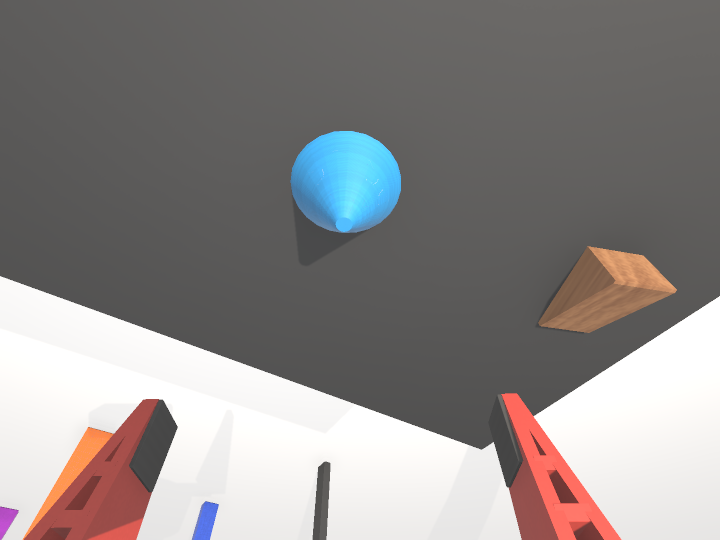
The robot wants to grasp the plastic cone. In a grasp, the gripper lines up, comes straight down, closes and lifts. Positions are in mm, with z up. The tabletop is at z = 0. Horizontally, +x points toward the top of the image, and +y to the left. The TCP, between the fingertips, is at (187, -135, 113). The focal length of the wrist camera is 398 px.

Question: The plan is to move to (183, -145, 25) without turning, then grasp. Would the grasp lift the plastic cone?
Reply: No.

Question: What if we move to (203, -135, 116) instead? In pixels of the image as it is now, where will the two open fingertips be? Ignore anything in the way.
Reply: (148, 386) and (508, 381)

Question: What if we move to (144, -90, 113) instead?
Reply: (76, 483) and (336, 479)

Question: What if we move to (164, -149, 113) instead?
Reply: (232, 453) and (518, 449)

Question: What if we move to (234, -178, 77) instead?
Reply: (320, 206) and (641, 199)
